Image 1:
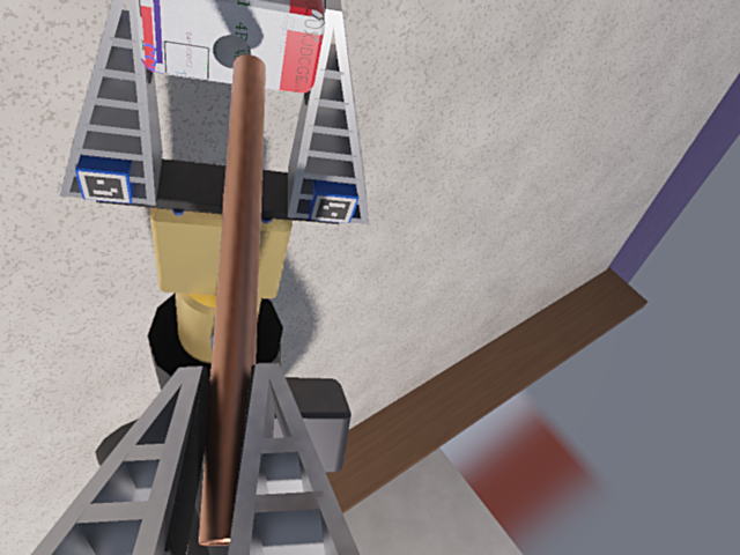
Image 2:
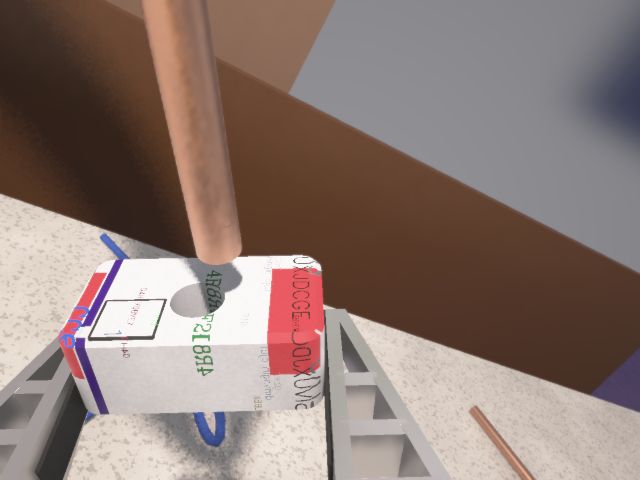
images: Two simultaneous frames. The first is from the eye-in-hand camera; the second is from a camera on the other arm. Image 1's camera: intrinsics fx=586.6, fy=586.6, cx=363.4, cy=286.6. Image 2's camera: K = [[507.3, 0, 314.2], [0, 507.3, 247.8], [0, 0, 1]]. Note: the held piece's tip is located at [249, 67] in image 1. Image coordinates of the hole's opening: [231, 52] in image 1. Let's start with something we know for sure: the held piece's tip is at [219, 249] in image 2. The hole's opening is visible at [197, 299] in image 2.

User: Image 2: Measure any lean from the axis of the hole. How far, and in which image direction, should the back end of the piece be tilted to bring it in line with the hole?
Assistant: 2° to the right
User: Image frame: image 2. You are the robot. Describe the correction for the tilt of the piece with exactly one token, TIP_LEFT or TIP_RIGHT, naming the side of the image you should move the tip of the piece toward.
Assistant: TIP_LEFT
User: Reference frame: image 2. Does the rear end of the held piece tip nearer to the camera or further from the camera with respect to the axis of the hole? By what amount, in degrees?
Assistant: Nearer, 7 degrees
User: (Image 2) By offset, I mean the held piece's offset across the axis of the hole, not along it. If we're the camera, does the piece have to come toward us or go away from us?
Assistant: toward us
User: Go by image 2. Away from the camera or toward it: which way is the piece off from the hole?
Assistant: away
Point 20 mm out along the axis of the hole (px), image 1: [228, 99]
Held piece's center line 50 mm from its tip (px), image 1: [241, 228]
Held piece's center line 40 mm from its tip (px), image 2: [178, 25]
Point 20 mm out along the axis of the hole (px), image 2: [181, 208]
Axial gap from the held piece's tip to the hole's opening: 9.6 mm
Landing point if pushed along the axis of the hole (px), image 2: [225, 289]
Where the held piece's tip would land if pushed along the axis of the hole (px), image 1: [250, 45]
